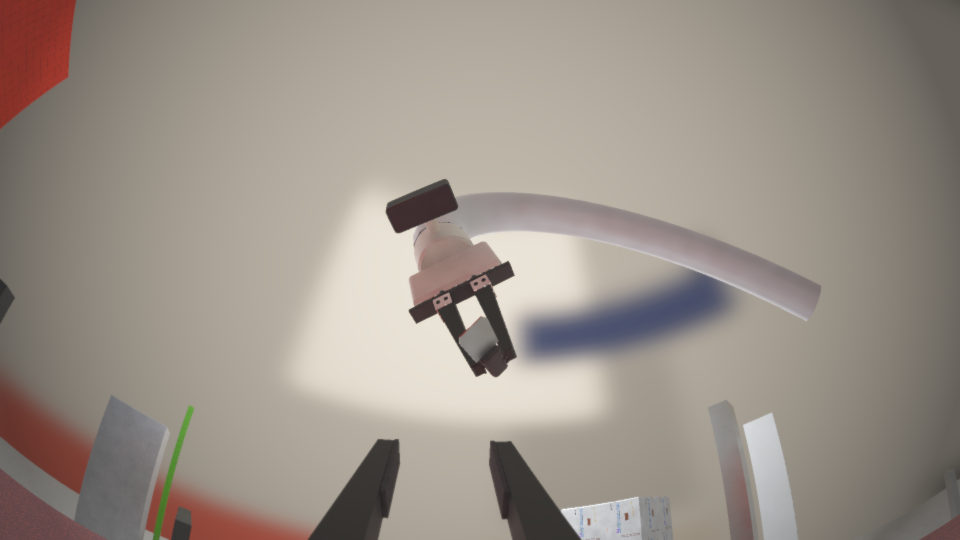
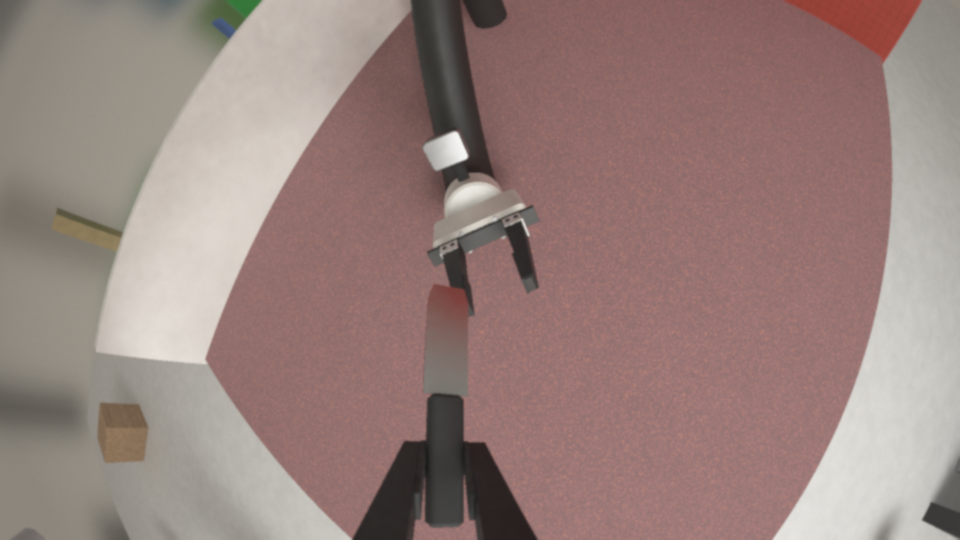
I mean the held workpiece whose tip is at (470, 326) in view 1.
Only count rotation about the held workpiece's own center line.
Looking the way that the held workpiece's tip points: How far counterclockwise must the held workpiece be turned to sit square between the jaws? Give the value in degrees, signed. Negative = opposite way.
+19
